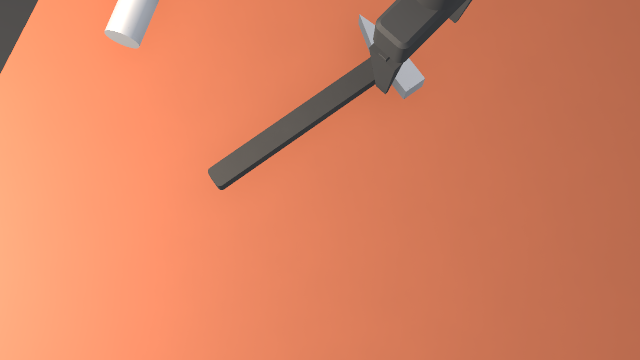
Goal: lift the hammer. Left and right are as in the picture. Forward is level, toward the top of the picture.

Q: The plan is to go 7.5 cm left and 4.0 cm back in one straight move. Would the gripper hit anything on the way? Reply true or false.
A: true
